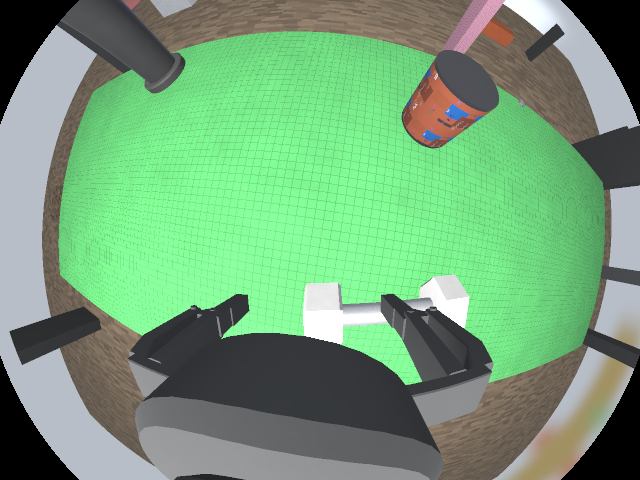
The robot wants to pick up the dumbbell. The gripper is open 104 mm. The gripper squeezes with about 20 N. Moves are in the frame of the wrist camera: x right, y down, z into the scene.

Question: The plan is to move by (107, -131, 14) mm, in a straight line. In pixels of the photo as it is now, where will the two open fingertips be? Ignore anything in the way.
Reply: (376, 148) and (470, 160)

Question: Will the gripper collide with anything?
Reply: No.

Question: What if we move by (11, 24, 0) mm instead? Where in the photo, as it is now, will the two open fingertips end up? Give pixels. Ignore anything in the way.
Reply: (263, 330) and (391, 329)

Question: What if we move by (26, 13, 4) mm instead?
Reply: (282, 318) and (408, 314)

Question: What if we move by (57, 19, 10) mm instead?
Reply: (319, 322) and (434, 314)

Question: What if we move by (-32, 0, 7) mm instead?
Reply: (217, 297) and (339, 301)

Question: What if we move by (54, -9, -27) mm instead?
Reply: (315, 304) and (458, 294)

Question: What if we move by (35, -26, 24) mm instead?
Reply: (294, 267) and (410, 265)

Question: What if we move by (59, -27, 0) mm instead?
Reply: (322, 270) and (446, 265)

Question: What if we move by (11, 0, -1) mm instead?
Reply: (262, 303) and (394, 302)
